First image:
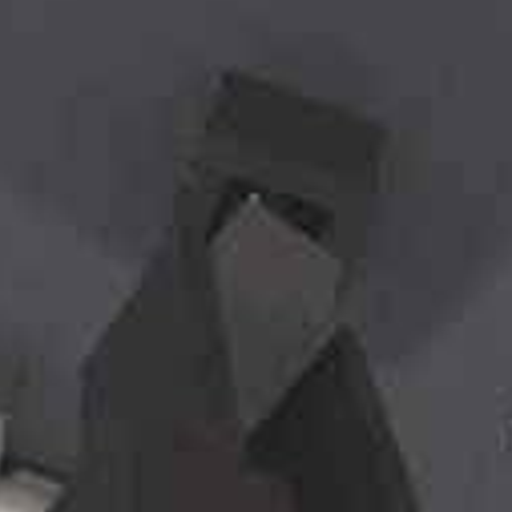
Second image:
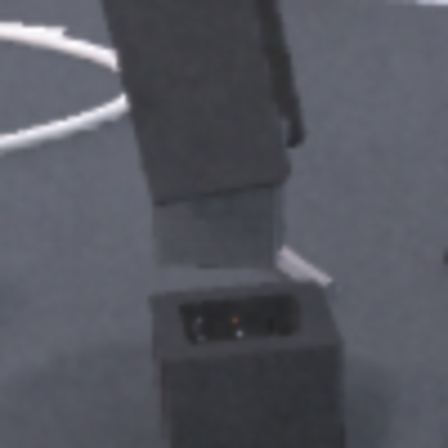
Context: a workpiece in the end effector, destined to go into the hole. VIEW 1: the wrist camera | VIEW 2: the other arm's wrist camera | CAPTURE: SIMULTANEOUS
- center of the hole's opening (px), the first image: (258, 257)
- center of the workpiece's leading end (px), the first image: (253, 285)
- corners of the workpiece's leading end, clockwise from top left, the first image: (248, 194), (347, 263), (258, 371), (162, 305)
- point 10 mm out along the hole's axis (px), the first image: (251, 293)
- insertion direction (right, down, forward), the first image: [0.21, -0.43, 0.88]
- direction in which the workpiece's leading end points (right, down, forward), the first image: [0.27, -0.41, 0.87]
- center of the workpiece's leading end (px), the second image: (221, 246)
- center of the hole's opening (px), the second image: (242, 317)
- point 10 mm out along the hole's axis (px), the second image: (239, 260)
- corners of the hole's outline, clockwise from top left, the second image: (178, 303), (294, 292), (309, 332), (187, 345)
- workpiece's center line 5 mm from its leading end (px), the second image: (220, 218)
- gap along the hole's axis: 13 mm
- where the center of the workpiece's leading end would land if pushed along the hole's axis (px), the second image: (226, 320)
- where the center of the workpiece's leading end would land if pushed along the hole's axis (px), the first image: (262, 238)
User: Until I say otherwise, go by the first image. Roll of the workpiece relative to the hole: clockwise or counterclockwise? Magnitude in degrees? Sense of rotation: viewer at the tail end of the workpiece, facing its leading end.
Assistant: 15° clockwise
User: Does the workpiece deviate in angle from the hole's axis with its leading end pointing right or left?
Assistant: right
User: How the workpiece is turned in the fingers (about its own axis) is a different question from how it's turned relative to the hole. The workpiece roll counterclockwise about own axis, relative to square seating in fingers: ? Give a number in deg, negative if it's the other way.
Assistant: +1
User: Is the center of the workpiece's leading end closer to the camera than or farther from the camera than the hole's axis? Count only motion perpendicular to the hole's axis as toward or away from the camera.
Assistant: closer
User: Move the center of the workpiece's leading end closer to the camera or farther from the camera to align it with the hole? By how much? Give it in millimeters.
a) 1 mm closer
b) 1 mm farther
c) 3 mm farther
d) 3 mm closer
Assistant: c
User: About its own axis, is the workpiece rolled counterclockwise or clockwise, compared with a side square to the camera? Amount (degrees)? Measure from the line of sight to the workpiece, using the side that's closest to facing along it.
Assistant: 18° clockwise
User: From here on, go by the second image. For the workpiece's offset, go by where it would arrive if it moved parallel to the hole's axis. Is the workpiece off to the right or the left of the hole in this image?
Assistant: The left
